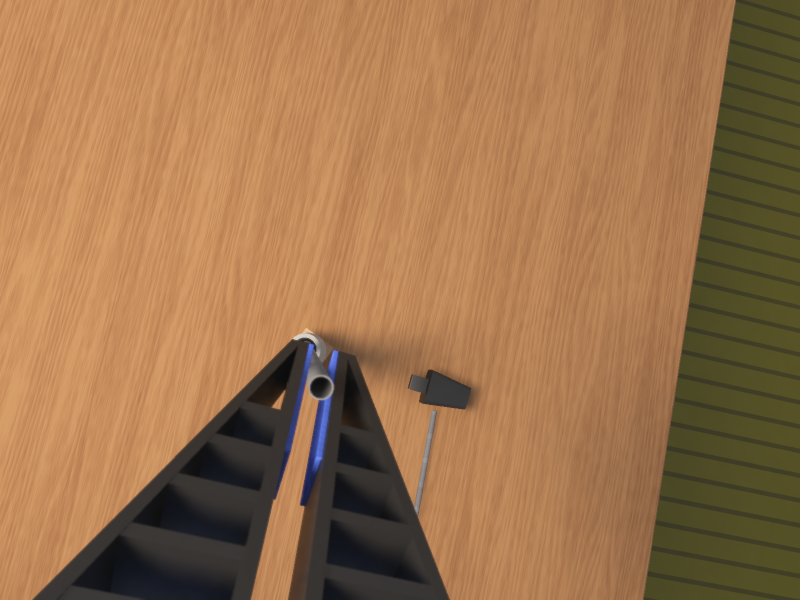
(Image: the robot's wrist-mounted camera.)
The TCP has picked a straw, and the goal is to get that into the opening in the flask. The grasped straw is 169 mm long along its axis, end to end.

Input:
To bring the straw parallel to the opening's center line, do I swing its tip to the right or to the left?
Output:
Right
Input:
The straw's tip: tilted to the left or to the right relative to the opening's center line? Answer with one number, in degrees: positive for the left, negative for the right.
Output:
2
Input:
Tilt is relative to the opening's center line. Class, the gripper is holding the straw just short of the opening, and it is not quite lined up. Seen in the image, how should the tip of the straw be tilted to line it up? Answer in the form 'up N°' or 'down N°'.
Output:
down 3°
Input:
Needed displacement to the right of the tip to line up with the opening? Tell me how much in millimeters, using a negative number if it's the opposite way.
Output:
-0.9
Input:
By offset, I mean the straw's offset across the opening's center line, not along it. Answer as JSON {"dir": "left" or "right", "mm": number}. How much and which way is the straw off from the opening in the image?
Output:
{"dir": "right", "mm": 0.9}
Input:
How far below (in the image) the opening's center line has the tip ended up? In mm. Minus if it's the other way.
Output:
-1.8
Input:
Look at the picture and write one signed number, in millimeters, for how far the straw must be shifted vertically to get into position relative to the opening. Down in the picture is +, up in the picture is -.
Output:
+1.8 mm
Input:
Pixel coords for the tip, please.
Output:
(306, 345)
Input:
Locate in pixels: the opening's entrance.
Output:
(304, 349)
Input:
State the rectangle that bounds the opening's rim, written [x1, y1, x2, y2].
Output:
[292, 337, 316, 361]
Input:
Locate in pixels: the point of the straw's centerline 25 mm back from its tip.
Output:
(307, 348)
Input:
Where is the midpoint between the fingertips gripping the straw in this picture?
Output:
(317, 368)
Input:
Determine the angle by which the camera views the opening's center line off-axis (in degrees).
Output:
2°
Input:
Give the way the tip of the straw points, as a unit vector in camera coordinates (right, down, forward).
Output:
[-0.16, 0.03, 0.99]
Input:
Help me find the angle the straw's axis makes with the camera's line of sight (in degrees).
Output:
3°
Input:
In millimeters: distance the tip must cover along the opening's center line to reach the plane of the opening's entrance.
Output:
Can't tell exactly when looking along the axis: about 0 to 21 mm. A look from the side would help.
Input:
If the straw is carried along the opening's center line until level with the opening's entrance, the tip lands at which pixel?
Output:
(306, 345)
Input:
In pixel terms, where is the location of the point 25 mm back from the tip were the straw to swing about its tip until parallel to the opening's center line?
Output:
(305, 344)
